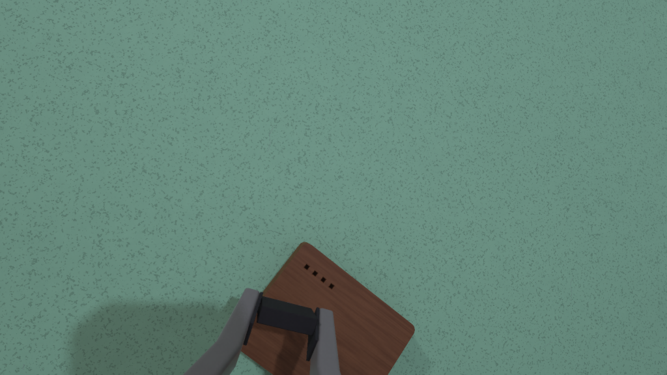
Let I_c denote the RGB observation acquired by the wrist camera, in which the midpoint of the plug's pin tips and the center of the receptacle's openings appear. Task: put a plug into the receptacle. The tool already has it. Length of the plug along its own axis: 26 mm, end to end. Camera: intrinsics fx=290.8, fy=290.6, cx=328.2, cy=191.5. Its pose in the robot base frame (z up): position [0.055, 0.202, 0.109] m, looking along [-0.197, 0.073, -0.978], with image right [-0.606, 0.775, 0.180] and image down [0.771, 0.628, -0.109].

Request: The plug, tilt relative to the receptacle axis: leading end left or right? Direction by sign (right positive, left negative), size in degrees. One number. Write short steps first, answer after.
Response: Leading end at (282, 302)
20 mm back along its center line: (286, 316)
If it were straight, that would be at (284, 316)
The difference has a component of 2.3 px right
At about 2.63 px/mm, that's 2.3 / 2.63 = 0.9 mm
Its back end leans asin(0.9 / 20) = 3° that way, so its leading end points left
Answer: -3
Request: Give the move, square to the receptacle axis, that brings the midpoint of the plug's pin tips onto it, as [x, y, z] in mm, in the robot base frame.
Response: [-18.5, 7.2, 0.0]
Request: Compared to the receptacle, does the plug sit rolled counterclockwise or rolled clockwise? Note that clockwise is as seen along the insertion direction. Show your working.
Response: Across its leading end, its midline runs from (264, 298) to (300, 307)
Matched to the receptacle, that would run from (268, 291) to (297, 313)
So it's rolled about 21° counterclockwise
Answer: counterclockwise
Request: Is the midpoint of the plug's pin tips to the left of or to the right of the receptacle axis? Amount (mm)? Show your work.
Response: Leading end at (282, 302), receptacle at (319, 276)
Gap along the axis ≈ 3.8 mm
Pushed straight in, it lands at (282, 300)
Its miss has a component of 36.3 px left
Scale that way ≈ 2.13 px/mm
Offset = 36.3 / 2.13 = 17.0 mm
Answer: left, 17.0 mm
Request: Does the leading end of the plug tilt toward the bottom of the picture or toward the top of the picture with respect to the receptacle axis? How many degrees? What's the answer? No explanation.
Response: 0 degrees
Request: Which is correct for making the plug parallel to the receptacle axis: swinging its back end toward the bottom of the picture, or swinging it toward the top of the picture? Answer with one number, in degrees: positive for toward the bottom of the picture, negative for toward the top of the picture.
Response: 0
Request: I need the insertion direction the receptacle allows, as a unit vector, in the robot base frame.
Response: [0.00, 0.00, -1.00]
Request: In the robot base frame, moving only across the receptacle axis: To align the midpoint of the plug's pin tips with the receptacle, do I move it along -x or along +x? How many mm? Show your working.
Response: Move right ≈ 17.1 mm, along [-0.62, 0.79, 0.00]
Move toward the bottom of the picture ≈ -10.1 mm, along [0.79, 0.62, 0.00]
x: 17.1 × -0.62 + -10.1 × 0.79 = -18.6 mm
Answer: -x, 18.6 mm
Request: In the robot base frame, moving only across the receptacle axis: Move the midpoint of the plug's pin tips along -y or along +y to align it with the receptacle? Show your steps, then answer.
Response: Move right ≈ 17.1 mm, along [-0.62, 0.79, 0.00]
Move toward the bottom of the picture ≈ -10.1 mm, along [0.79, 0.62, 0.00]
y: 17.1 × 0.79 + -10.1 × 0.62 = 7.2 mm
Answer: +y
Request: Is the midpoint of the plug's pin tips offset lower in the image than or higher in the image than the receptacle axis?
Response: lower
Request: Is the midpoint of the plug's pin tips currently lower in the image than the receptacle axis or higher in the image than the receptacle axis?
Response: lower
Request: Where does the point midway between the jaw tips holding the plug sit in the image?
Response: (286, 309)
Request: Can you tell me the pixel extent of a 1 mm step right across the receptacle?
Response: 2.1
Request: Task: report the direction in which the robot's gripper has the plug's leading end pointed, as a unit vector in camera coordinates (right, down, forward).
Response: [-0.22, 0.11, 0.97]
